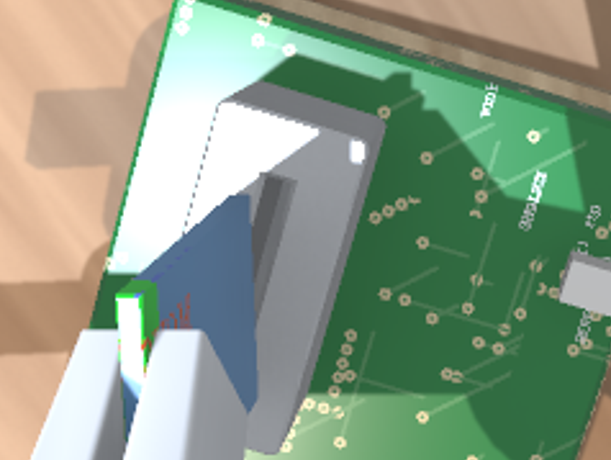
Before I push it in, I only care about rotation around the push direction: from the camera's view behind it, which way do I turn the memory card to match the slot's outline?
Clockwise
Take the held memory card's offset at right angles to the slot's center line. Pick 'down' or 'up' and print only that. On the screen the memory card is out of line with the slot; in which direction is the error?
down
